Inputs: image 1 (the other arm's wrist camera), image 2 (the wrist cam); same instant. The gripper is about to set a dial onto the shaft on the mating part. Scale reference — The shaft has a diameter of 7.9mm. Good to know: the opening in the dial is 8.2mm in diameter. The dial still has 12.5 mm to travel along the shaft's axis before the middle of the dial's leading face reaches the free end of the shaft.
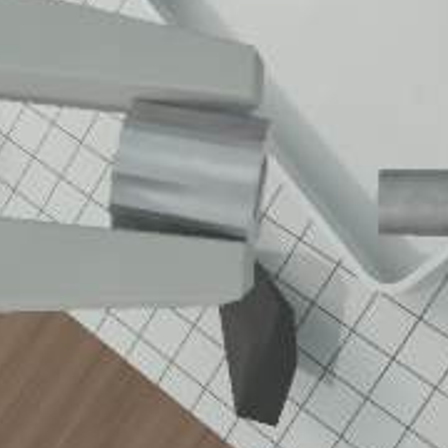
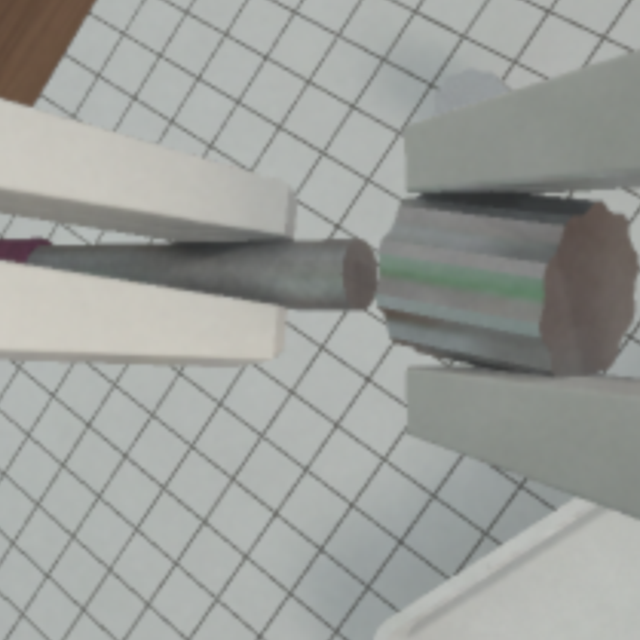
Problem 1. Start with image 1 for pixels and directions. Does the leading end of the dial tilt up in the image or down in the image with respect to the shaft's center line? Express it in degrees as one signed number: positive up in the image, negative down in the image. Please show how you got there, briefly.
Leading end at [260, 187]
10 mm back along its center line: [175, 172]
If it were straight, that would be at [175, 187]
The difference has a component of 14.4 px up in the image
At about 8.4 px/mm, that's 14.4 / 8.4 = 1.7 mm
Its rear end leans asin(1.7 / 10) = 10° that way, so its leading end points down in the image
Answer: -10

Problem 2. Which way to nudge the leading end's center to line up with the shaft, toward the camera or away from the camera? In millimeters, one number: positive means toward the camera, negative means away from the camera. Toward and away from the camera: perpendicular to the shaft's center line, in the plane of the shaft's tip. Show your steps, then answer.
Image 1: leading end at [260, 187], shaft at [379, 202]
Image 2: leading end at [427, 268], shaft at [360, 275]
Let g be the gap along the axis, d the offset away from image 1's camera, and s the offset downward in image 1
s ≈ -1.5 mm
In image 1 it looks 13.2 mm out along the axis: 1.0 g - 0.07 d = 13.2
In image 2 it looks 6.1 mm out along the axis: 0.88 g + 0.46 d + 0.1 s = 6.1
Solving: g = 12.5 mm, d = -10.3 mm
Answer: -10.3

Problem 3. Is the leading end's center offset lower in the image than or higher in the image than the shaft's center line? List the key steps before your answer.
Leading end at [260, 187], shaft at [379, 202]
Gap along the axis ≈ 12.5 mm
Pushed straight on, it lands at [373, 188]
Its miss has a component of 13.2 px up in the image
Scale that way ≈ 8.61 px/mm
Offset = 13.2 / 8.61 = 1.5 mm
Answer: higher

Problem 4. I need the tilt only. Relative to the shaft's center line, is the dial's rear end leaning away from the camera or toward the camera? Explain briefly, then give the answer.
Leading end at [260, 187]
10 mm back along its center line: [175, 172]
If it were straight, that would be at [175, 187]
The difference has a component of 2.0 px toward the camera
At about 2.04 px/mm, that's 2.0 / 2.04 = 1.0 mm
Its rear end leans asin(1.0 / 10) = 6° that way, so its leading end points away from the camera
Answer: toward

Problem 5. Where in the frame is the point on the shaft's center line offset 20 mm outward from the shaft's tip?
[215, 199]

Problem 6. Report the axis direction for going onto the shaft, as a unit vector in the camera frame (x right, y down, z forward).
[0.93, 0.00, -0.37]

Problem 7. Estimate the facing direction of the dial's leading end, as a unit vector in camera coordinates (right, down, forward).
[0.94, 0.17, -0.28]

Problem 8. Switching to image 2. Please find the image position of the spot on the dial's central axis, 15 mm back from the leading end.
[579, 293]

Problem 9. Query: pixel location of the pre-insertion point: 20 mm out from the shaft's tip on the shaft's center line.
[551, 275]

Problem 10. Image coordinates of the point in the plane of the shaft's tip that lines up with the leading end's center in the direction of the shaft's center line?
[309, 269]

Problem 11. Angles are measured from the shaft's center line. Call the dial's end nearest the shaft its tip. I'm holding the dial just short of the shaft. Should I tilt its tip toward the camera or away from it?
Toward the camera.
